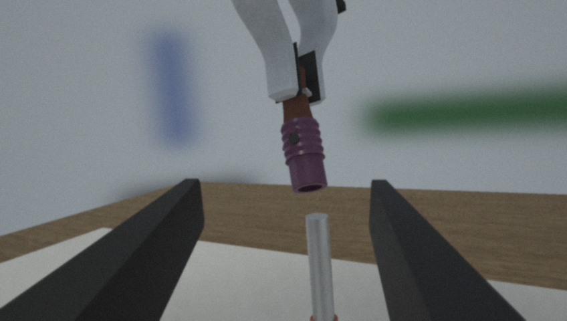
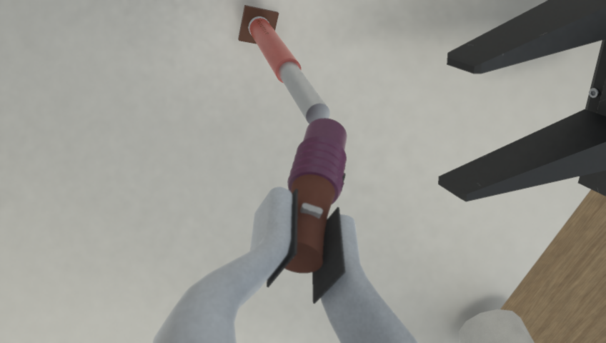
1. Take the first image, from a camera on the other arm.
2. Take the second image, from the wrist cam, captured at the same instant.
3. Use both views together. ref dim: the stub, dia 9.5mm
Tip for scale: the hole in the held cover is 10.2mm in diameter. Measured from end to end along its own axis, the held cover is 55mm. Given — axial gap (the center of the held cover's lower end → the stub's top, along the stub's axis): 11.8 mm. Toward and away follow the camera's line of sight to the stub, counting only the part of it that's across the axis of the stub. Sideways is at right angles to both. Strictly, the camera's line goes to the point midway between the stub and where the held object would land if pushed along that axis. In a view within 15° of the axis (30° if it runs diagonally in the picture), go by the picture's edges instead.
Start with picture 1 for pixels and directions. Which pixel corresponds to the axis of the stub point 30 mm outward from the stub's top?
(311,144)

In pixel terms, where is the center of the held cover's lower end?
(310,188)

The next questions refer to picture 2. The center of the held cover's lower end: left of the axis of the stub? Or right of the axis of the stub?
Left

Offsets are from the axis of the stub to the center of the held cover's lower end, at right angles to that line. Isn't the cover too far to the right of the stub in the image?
No

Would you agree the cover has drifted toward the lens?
No

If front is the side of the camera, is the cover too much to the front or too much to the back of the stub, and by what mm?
Too much to the back, 1.5 mm.

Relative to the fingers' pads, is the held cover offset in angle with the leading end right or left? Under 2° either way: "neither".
Right

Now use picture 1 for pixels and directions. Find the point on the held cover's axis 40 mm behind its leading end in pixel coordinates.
(295,102)

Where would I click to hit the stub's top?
(316,216)

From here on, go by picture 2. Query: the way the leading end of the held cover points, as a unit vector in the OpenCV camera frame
[0.18, -0.66, 0.73]

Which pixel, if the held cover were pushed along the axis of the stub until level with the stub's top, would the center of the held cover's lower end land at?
(316,119)

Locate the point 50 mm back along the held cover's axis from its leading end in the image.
(300,243)

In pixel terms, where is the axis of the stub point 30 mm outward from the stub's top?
(345,155)

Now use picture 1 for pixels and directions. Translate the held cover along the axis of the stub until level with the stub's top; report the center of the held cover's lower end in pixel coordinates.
(312,216)

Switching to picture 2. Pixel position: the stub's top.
(317,114)

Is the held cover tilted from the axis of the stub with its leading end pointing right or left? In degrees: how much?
Right, 27°

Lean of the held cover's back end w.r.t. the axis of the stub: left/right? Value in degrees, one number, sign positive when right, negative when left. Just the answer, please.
-27

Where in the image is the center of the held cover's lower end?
(326,134)

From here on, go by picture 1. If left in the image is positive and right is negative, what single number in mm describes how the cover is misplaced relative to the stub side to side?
+1.9 mm

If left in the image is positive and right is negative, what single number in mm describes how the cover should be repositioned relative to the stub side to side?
-1.9 mm

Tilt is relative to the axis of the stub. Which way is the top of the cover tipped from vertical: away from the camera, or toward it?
away

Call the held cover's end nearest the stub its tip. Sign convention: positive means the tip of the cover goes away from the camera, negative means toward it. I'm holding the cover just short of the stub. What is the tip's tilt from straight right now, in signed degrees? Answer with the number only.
-27
